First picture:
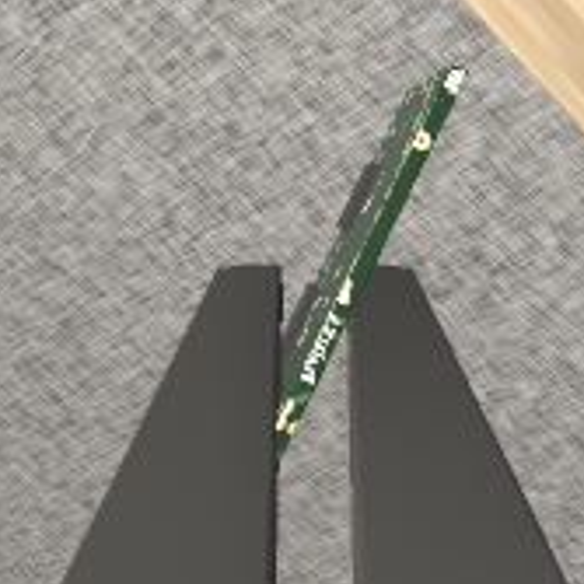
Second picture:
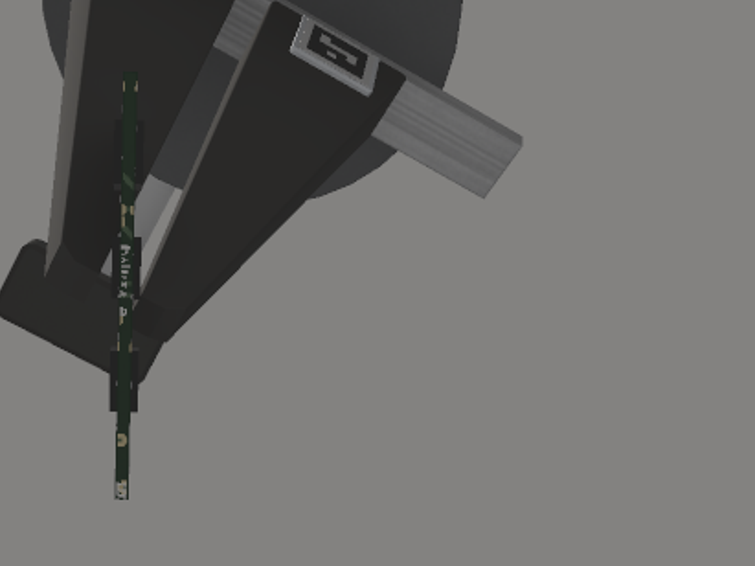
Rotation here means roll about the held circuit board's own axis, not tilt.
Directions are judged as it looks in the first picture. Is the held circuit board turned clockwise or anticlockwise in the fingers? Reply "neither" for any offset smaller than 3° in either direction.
clockwise
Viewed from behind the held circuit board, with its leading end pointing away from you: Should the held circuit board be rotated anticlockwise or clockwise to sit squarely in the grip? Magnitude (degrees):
anticlockwise, 26°
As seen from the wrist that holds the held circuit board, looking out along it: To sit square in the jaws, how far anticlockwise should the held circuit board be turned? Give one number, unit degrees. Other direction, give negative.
26
